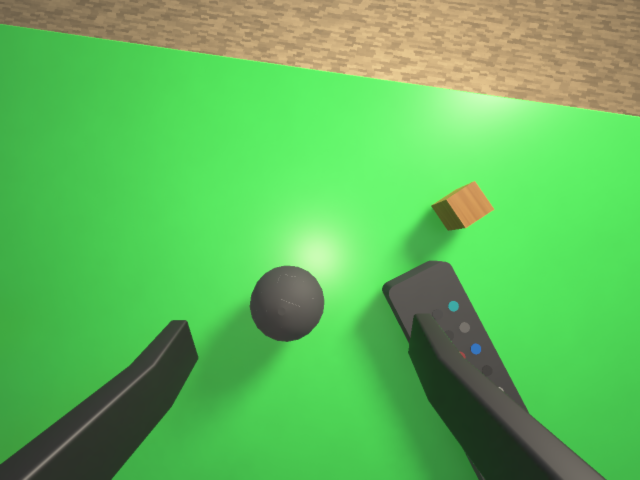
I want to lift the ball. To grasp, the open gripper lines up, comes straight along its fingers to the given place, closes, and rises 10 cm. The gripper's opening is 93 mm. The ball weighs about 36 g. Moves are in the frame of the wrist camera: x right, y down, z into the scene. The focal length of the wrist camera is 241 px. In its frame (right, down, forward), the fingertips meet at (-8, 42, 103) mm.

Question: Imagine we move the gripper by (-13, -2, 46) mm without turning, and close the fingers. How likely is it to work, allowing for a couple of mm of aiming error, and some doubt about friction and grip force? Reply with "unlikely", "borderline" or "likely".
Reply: borderline

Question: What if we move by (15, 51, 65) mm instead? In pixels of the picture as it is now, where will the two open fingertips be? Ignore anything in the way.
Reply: (263, 375) and (396, 372)

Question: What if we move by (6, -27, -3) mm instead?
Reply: (203, 279) and (427, 273)

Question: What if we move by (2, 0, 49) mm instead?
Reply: (237, 308) and (385, 304)

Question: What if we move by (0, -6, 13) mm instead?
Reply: (207, 316) and (400, 311)
